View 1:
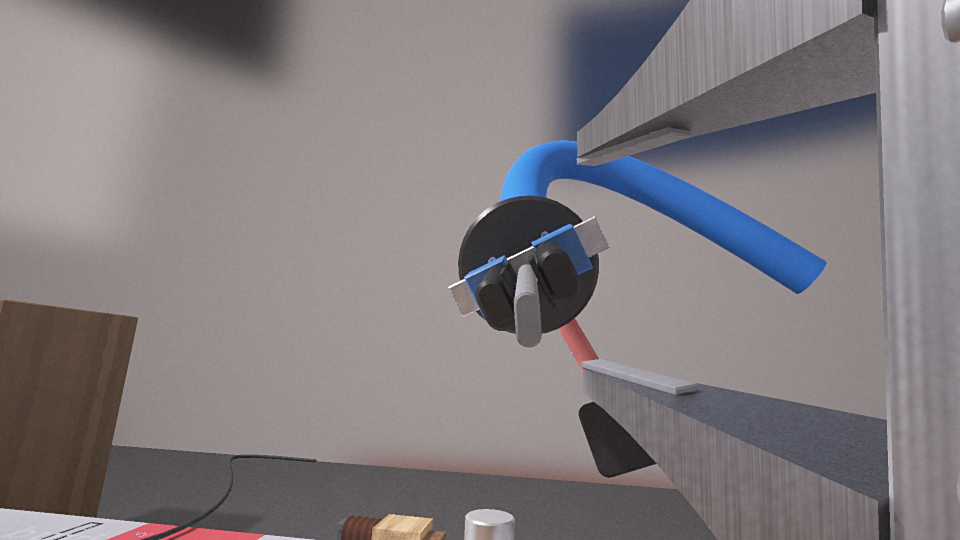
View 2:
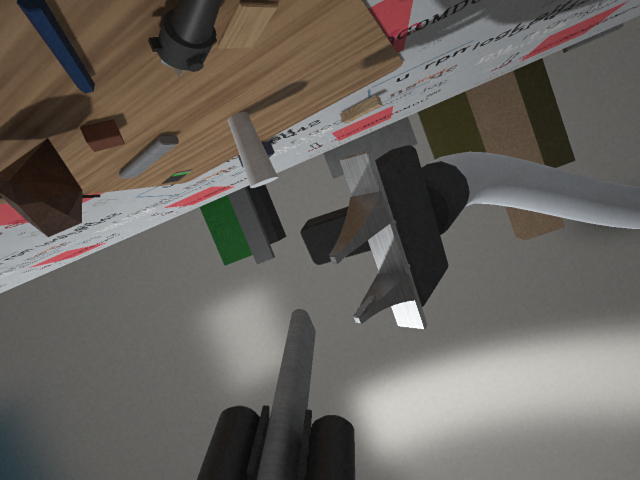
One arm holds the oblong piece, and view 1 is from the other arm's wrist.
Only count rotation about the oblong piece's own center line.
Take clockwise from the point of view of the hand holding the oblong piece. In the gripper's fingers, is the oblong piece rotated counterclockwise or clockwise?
counterclockwise

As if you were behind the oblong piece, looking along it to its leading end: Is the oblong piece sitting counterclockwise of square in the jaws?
yes

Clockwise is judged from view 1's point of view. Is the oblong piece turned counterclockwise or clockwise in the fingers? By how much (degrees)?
clockwise, 22°
